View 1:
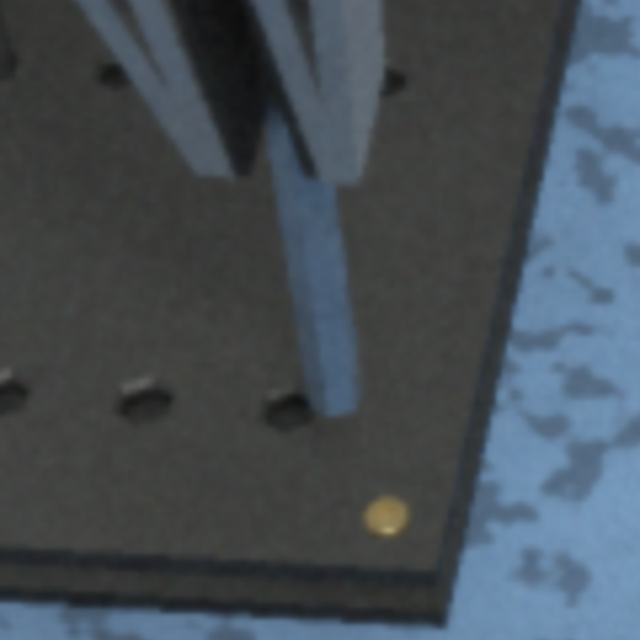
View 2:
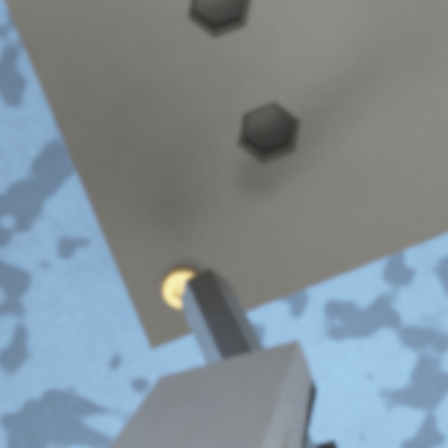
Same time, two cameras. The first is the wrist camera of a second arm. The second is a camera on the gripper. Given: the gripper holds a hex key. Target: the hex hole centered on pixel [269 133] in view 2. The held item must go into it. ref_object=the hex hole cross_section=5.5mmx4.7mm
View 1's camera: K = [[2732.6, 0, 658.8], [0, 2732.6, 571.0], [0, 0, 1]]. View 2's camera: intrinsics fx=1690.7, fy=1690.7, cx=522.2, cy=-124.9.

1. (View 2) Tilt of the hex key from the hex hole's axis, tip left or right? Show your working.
Tip at [204, 292]
10 mm back along its center line: [223, 331]
If it were straight, that would be at [206, 338]
The difference has a component of 17.5 px right
At about 11.2 px/mm, that's 17.5 / 11.2 = 1.6 mm
Its tail end leans asin(1.6 / 10) = 9° that way, so its tip points left
Final answer: left
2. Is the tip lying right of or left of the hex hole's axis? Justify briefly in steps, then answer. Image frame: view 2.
Tip at [204, 292], hex hole at [269, 133]
Gap along the axis ≈ 12.3 mm
Pushed straight in, it lands at [202, 241]
Its miss has a component of 77.1 px left
Scale that way ≈ 9.82 px/mm
Offset = 77.1 / 9.82 = 7.9 mm
Final answer: left
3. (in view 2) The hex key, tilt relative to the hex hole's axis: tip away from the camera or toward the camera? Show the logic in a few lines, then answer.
If it were straight, the hex key would be seen about 25° from end-on
It's seen about 23° from end-on
Its tail end leans 25 - 23 = 2° toward the camera, so its tip points away from the camera
Final answer: away
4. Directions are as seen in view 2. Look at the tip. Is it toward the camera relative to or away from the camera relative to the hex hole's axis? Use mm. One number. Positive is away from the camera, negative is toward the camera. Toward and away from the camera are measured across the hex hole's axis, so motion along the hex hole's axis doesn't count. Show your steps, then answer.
View 2: tip at [204, 292], hex hole at [269, 133]
View 1: tip at [336, 403], hex hole at [289, 408]
Let g be the gap along the axis, d the offset away from view 2's camera, and s the offset to the right in view 2
s ≈ -7.9 mm
In view 2 it looks 13.9 mm out along the axis: 0.34 g + 0.94 d + 0.06 s = 13.9
In view 1 it looks -0.5 mm out along the axis: 0.7 g - 0.42 d + 0.58 s = -0.5
Solving: g = 12.3 mm, d = 10.8 mm
Final answer: 10.8
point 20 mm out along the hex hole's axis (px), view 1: [254, 258]
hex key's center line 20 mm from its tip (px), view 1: [309, 218]
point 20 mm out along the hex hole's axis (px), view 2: [281, 206]
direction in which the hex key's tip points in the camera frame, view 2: [-0.35, -0.13, 0.93]
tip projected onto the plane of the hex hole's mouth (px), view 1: [355, 492]
